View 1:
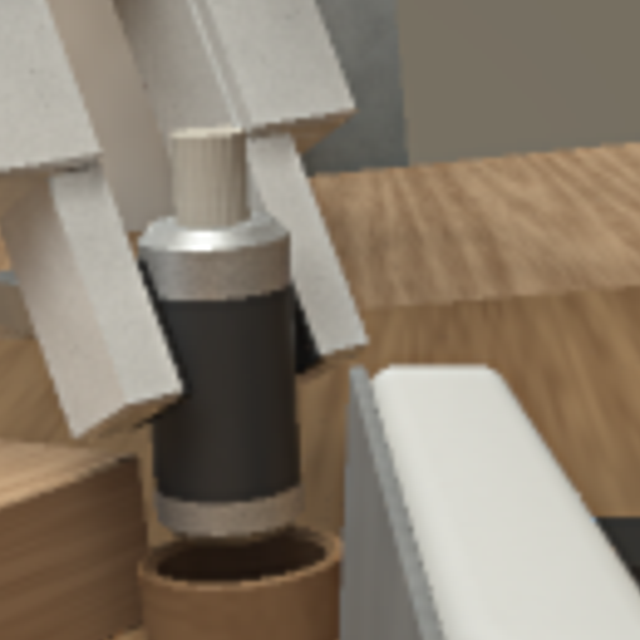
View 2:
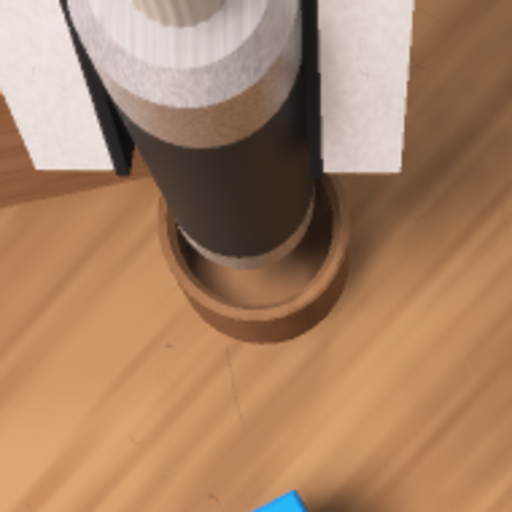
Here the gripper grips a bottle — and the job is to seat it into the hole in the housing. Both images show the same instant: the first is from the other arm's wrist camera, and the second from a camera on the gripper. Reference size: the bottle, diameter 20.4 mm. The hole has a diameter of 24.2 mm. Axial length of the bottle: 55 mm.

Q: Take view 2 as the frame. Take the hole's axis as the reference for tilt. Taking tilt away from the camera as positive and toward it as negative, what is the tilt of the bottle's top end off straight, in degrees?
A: -3°

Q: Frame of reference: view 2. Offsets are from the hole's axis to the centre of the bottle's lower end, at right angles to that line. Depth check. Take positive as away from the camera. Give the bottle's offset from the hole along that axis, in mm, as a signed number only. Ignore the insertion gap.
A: +1

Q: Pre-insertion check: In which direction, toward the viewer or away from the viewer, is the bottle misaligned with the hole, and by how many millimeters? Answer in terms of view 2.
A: Away from the viewer, 1 mm
